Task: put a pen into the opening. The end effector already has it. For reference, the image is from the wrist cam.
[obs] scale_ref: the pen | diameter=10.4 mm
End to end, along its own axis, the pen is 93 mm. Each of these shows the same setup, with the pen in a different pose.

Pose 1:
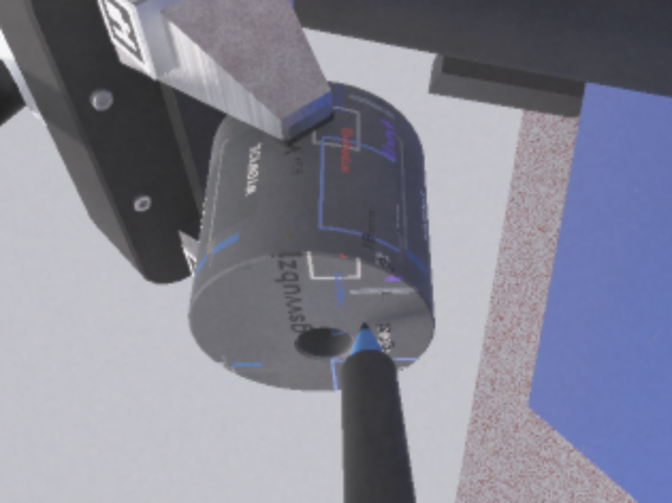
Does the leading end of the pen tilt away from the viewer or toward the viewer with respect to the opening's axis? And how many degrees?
28 degrees away

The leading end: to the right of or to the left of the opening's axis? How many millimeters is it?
8.1 mm right

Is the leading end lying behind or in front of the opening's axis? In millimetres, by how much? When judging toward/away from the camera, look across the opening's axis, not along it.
8.4 mm in front

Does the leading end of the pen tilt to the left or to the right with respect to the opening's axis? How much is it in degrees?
1 degree left

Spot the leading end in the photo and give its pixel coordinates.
x=364, y=324

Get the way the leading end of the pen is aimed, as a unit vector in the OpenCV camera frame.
[-0.06, -0.48, 0.88]

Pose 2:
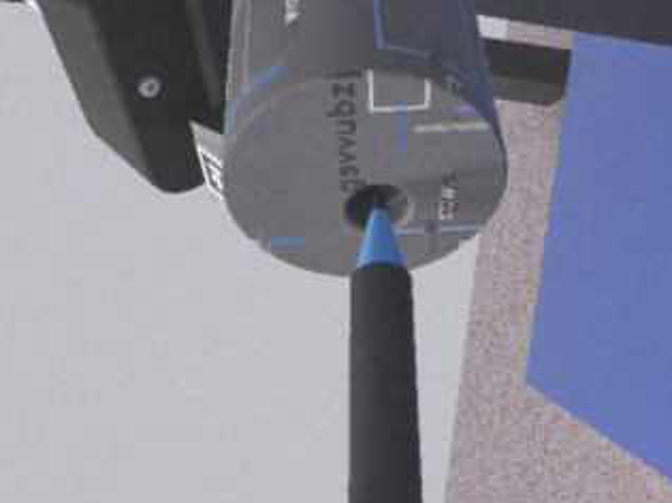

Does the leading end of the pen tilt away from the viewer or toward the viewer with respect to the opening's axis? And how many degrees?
0 degrees

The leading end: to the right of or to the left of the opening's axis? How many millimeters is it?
0.3 mm right

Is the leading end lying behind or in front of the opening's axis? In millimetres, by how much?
4.9 mm in front

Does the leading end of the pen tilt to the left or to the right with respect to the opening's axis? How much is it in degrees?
3 degrees right

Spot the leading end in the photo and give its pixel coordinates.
x=379, y=194

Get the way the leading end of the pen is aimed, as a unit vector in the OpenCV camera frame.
[-0.01, -0.84, 0.55]

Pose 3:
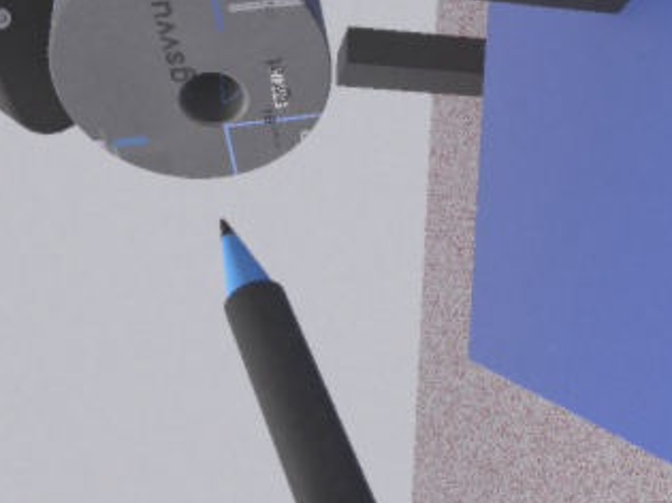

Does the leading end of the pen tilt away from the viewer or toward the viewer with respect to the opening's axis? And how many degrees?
3 degrees away

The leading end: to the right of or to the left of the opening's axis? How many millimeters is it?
0.2 mm right

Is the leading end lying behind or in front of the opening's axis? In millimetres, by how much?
4.3 mm behind

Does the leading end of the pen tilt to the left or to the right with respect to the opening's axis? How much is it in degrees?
13 degrees left

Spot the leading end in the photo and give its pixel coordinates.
x=222, y=220

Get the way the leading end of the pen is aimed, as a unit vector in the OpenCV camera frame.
[-0.38, -0.76, 0.53]

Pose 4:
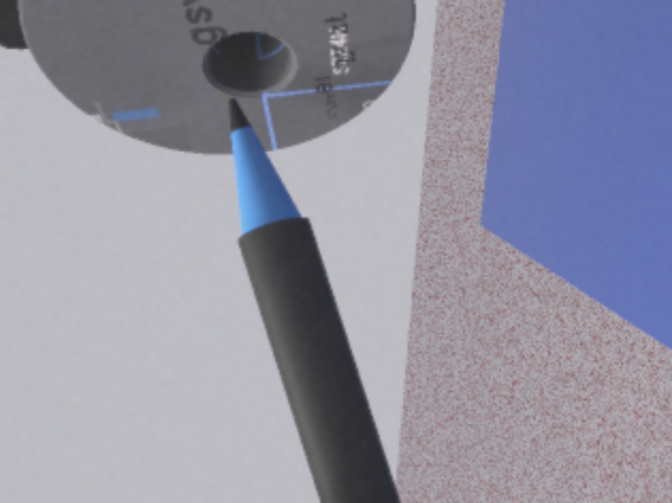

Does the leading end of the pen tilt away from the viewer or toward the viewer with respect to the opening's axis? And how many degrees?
17 degrees toward

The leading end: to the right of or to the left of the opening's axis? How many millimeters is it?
3.0 mm left

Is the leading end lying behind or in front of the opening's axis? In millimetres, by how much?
1.9 mm behind

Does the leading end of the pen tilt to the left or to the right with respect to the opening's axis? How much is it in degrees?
12 degrees left

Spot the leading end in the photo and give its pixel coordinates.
x=231, y=99

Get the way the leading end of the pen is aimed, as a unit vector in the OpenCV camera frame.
[-0.31, -0.95, 0.06]

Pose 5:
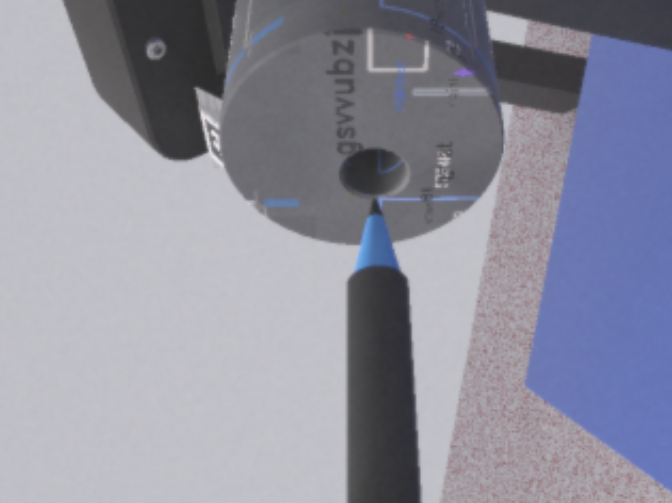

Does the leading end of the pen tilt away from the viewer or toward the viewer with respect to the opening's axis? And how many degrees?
1 degree away

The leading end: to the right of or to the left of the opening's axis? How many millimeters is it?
0.0 mm

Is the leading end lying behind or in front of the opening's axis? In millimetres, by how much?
0.1 mm in front

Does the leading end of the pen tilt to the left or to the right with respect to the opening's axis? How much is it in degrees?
0 degrees

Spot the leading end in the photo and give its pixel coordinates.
x=375, y=200

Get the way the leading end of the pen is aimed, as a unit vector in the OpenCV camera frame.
[-0.02, -0.82, 0.57]

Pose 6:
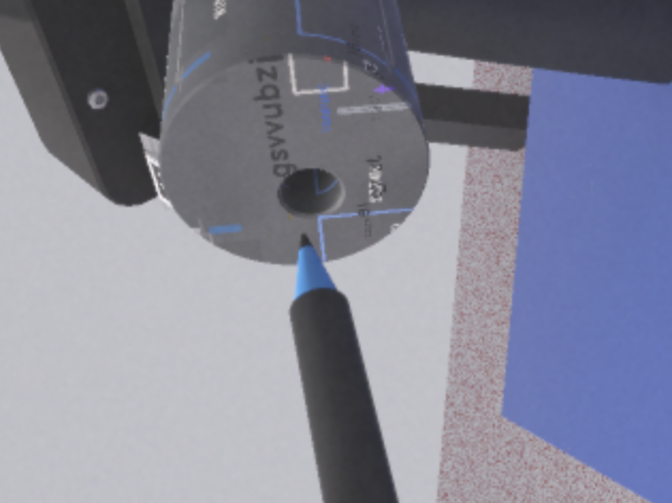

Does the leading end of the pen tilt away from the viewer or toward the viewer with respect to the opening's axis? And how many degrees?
4 degrees away

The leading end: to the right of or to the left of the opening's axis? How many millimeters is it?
2.1 mm left

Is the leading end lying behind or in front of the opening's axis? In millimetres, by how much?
0.2 mm behind

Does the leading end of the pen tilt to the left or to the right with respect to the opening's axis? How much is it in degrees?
6 degrees left

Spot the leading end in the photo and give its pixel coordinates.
x=303, y=235

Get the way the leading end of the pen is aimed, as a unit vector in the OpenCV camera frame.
[-0.20, -0.74, 0.65]

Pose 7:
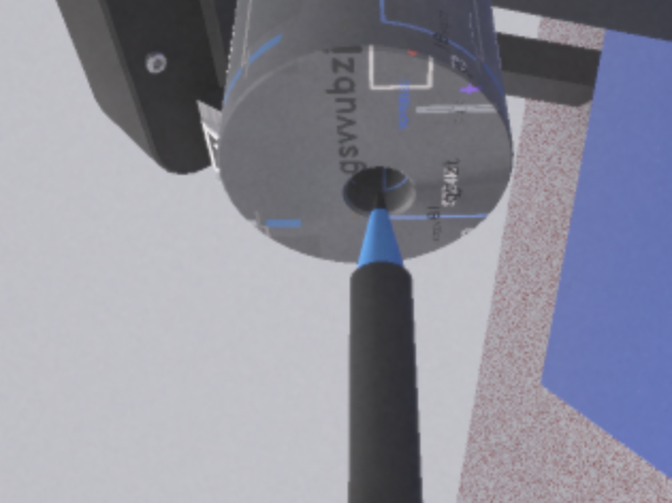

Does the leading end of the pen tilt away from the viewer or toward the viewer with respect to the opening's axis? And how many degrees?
0 degrees

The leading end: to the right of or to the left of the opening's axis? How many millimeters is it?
0.0 mm

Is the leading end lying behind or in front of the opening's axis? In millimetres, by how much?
0.0 mm

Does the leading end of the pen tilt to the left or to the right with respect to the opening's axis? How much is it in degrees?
0 degrees

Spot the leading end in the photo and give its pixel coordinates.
x=379, y=194

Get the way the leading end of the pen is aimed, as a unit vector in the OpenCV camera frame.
[-0.01, -0.84, 0.55]

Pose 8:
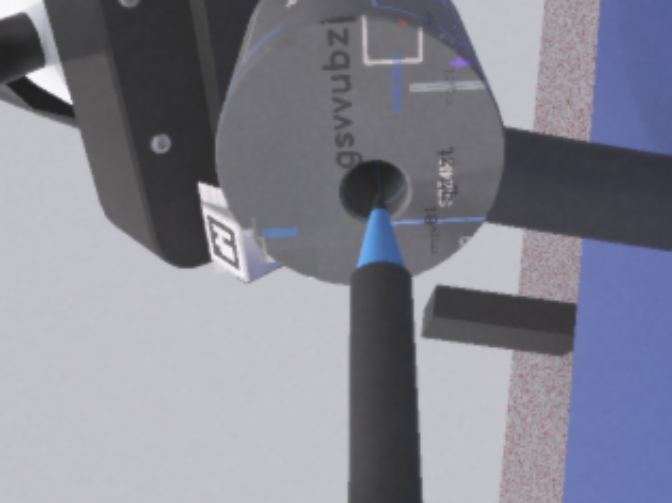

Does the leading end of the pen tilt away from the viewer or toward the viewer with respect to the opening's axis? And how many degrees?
19 degrees toward

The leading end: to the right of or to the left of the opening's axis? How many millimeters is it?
0.6 mm right

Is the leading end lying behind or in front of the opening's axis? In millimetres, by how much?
0.1 mm in front

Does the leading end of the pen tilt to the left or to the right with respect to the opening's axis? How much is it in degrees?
3 degrees right

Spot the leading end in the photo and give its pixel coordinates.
x=379, y=194

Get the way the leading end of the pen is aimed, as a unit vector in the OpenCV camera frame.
[-0.01, -0.84, 0.55]
